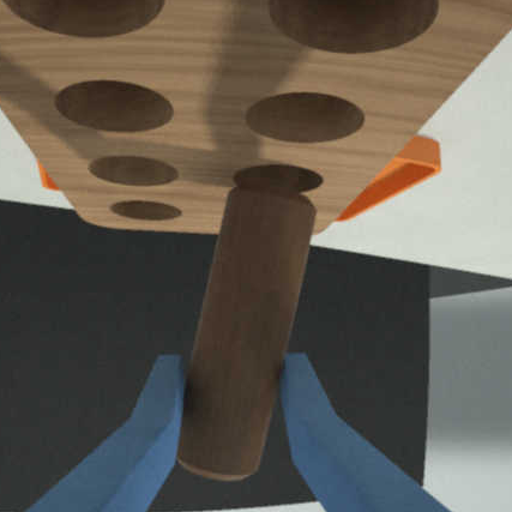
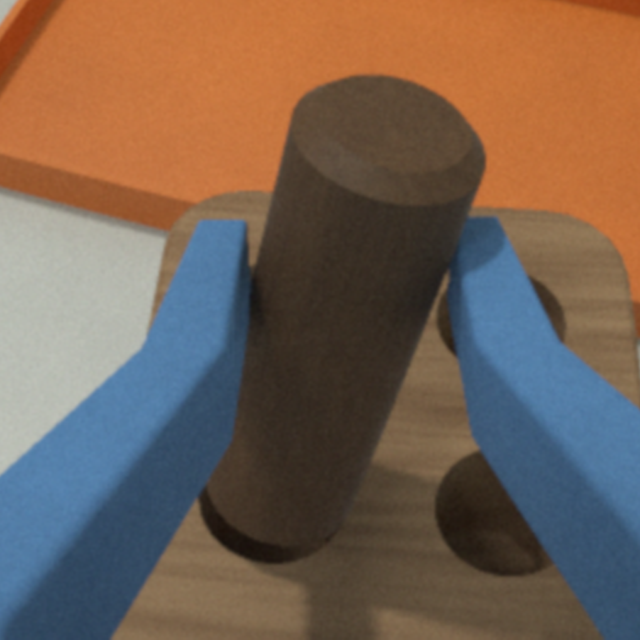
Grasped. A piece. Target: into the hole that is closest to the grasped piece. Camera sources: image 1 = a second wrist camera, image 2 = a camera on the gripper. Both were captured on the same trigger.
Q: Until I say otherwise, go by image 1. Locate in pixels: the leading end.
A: (274, 192)
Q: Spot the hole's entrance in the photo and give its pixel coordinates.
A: (278, 180)
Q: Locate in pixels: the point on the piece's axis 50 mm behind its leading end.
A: (221, 431)
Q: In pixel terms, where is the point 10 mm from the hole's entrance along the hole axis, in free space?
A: (276, 227)
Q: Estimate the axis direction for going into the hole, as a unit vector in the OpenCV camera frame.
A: [0.04, -0.99, 0.16]
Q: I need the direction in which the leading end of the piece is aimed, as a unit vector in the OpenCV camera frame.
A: [0.22, -0.98, 0.00]
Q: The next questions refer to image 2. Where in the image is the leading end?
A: (277, 492)
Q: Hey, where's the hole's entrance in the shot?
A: (272, 496)
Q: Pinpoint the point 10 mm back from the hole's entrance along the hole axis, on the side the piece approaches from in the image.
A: (272, 460)
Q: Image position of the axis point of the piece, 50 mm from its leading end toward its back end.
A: (374, 187)
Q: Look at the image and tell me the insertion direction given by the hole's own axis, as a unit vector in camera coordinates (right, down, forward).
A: [-0.05, 0.74, 0.67]
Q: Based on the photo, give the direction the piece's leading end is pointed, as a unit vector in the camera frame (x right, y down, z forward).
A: [-0.22, 0.82, 0.53]
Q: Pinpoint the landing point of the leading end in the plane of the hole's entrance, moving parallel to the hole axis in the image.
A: (277, 501)
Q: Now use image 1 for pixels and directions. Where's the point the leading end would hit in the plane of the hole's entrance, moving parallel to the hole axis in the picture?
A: (275, 179)
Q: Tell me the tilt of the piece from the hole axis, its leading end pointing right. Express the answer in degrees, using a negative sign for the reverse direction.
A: +11
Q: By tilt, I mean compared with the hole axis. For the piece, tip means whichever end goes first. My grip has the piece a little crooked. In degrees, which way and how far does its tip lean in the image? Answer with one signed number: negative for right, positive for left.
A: -11°
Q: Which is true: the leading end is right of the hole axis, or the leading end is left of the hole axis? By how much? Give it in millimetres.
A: Left, 0.6 mm
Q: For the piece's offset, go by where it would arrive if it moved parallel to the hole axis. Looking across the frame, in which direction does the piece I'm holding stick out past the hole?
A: To the left.
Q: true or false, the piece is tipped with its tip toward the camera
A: true
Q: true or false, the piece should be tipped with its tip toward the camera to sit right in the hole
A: false
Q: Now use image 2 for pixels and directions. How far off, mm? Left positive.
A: -0.6 mm
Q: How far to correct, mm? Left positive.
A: 0.6 mm
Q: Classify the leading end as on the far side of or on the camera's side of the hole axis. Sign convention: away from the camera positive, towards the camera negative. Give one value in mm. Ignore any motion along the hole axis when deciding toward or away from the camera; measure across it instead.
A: -0.7
